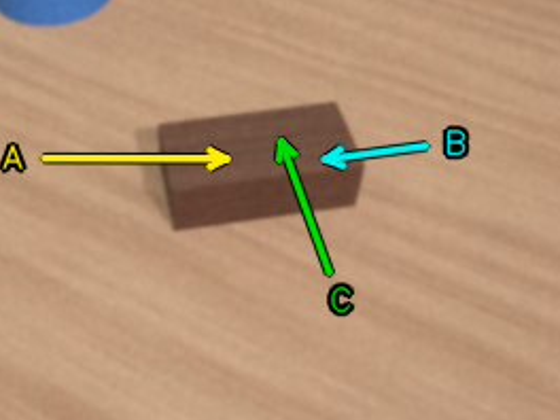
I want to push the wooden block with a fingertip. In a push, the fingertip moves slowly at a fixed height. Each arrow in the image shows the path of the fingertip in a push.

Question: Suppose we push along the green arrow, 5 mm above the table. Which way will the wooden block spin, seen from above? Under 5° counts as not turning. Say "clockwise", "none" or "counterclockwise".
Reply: counterclockwise
